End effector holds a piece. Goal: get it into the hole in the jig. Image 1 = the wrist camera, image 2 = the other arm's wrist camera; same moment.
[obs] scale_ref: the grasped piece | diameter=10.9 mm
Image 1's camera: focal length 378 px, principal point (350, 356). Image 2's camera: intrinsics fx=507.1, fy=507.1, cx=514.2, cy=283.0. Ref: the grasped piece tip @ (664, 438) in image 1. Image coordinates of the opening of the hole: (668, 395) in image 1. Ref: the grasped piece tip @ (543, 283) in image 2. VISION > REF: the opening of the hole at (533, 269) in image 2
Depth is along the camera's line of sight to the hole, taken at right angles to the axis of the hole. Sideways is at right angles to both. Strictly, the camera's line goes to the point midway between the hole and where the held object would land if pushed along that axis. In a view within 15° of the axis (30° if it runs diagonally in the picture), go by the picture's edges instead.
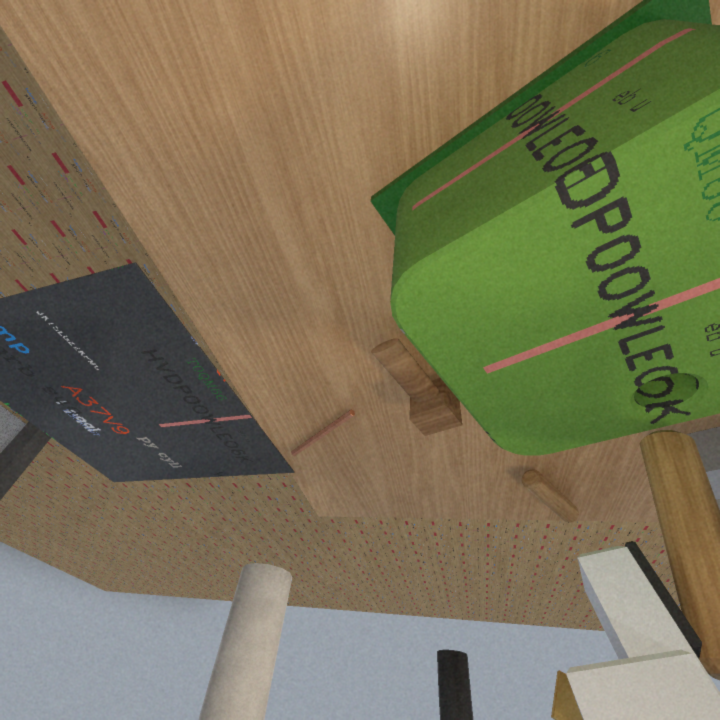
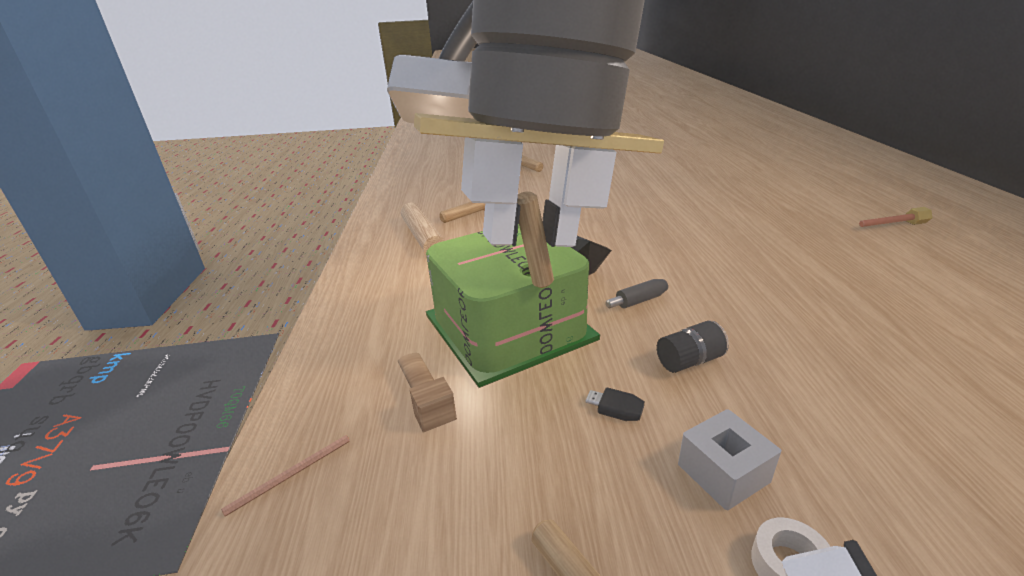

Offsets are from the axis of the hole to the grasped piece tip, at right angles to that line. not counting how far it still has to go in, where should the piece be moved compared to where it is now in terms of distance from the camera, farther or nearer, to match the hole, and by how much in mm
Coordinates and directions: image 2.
farther, 16 mm

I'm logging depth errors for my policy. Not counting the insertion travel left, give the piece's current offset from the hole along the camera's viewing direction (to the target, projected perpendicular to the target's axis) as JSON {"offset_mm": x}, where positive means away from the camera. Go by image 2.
{"offset_mm": -16}

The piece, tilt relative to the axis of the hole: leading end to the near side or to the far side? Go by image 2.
far side

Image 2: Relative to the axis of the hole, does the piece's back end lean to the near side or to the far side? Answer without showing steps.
near side

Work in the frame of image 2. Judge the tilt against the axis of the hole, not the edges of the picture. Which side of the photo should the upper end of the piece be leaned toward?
The right.

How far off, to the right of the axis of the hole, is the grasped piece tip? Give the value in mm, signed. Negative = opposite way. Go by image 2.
5

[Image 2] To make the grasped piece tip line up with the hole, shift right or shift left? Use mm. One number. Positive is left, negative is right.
5
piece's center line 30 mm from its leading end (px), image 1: (703, 565)
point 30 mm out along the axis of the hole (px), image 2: (531, 216)
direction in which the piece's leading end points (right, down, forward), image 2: [0.21, 0.81, 0.54]
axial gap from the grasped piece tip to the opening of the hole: 1 mm
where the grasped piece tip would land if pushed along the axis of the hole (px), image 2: (543, 284)
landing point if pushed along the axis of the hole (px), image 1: (663, 435)

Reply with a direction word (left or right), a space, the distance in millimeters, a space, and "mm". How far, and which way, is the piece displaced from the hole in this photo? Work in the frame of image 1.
left 5 mm

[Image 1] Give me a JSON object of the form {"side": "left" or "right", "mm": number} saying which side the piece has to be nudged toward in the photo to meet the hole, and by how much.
{"side": "right", "mm": 5}
